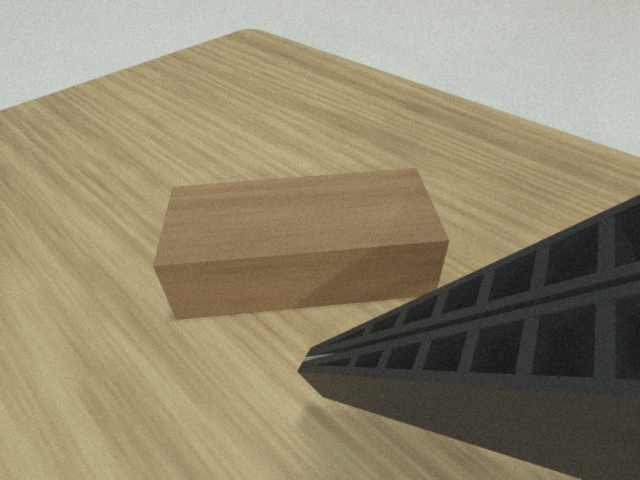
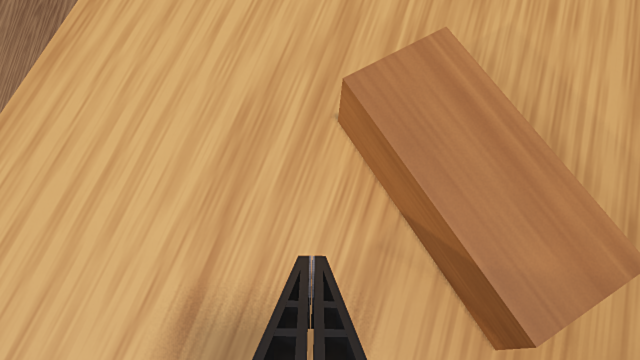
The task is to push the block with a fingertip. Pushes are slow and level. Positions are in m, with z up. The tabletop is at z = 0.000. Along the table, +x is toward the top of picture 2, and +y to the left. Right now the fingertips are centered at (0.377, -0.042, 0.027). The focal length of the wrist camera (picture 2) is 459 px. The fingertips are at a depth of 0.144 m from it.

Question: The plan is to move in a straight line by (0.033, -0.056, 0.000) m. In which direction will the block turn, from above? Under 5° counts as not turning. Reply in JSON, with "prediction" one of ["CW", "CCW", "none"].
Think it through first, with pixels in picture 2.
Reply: The push goes from (311, 270) to (475, 174).
In picture 2, it goes mostly right.
The center of mass is at (469, 182). Projected to the push's height, it's at (480, 170).
The push's line passes through the center of mass.
Pushing right, through the center of mass, slides it with almost no turn.
Answer: {"prediction": "none"}

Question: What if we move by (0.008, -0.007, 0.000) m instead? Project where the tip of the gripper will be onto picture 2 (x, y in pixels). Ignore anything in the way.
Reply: (334, 245)

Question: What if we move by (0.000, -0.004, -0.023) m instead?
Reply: (322, 282)

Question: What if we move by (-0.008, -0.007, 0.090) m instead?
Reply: (371, 204)

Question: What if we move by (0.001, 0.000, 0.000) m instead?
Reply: (311, 268)

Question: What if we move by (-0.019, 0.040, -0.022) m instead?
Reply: (195, 338)
